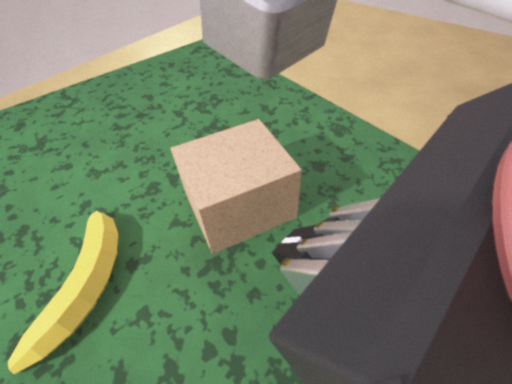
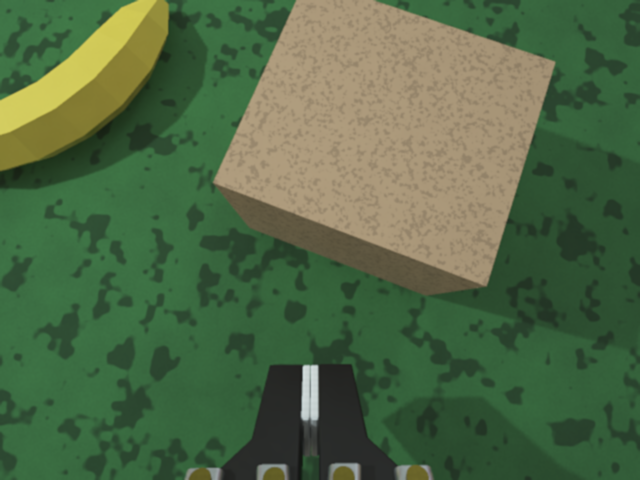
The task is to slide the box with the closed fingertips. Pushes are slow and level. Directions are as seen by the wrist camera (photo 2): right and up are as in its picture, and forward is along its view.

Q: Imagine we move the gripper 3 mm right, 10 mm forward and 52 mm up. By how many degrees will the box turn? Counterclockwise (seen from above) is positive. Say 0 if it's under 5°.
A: -6
